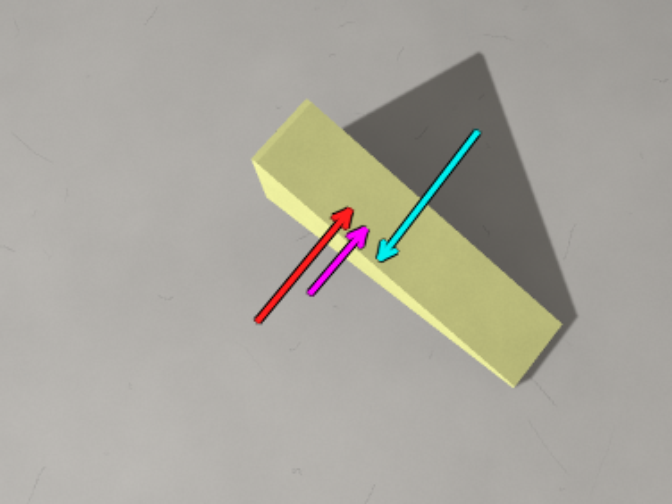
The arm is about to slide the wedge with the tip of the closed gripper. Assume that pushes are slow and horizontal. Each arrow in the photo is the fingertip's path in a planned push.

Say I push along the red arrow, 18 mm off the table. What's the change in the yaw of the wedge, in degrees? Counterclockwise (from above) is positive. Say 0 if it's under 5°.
-15
